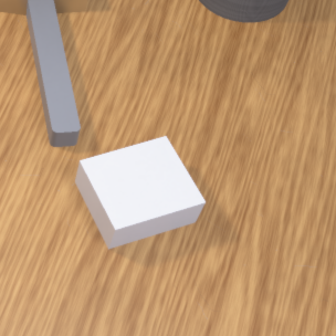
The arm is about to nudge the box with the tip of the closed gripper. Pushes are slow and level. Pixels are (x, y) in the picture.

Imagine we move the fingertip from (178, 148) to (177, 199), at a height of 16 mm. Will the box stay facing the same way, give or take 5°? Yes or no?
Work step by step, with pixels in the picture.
In the picture, it goes mostly down.
The center of mass is at (137, 191).
The push's line passes right of the center of mass.
Pushing down, right of the center of mass, turns it clockwise.
Answer: No
